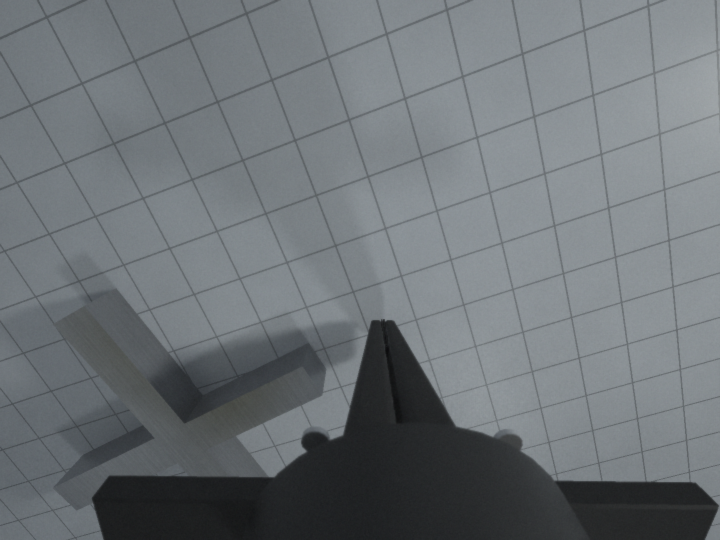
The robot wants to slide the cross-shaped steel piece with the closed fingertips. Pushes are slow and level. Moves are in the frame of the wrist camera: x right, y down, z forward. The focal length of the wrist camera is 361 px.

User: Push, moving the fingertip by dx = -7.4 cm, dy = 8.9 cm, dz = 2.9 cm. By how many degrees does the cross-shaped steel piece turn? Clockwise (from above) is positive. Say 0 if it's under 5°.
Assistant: 51

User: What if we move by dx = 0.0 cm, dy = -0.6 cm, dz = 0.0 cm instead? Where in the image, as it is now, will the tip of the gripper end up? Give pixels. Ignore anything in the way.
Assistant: (382, 322)

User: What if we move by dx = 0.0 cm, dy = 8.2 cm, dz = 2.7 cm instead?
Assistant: (378, 503)

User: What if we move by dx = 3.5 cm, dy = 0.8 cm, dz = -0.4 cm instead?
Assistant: (474, 361)

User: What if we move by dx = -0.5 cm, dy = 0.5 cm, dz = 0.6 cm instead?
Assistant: (369, 346)
